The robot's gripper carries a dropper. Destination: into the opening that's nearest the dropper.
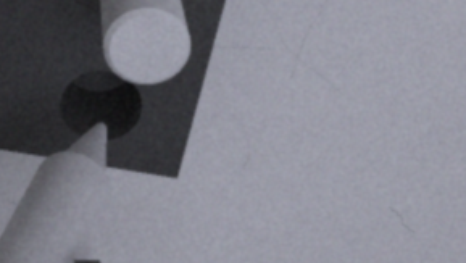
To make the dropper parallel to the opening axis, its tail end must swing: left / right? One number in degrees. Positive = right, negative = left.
15
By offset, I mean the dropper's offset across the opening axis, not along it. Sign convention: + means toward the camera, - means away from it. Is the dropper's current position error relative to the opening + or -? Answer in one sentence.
The error is +.
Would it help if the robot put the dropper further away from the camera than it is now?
Yes
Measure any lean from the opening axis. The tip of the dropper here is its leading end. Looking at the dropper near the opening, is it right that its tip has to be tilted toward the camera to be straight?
Yes
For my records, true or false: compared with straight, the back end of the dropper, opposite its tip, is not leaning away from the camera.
True
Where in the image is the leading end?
(100, 128)
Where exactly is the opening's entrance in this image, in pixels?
(100, 106)
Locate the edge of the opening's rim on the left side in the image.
(59, 108)
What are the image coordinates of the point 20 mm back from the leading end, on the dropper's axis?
(76, 178)
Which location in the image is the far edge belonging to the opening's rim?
(102, 141)
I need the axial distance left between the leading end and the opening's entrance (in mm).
13.2
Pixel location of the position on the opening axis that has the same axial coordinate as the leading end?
(102, 139)
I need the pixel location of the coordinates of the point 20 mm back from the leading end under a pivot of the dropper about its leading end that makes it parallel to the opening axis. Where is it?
(103, 186)
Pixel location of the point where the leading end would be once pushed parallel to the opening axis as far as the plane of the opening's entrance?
(99, 95)
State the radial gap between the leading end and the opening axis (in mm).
3.0
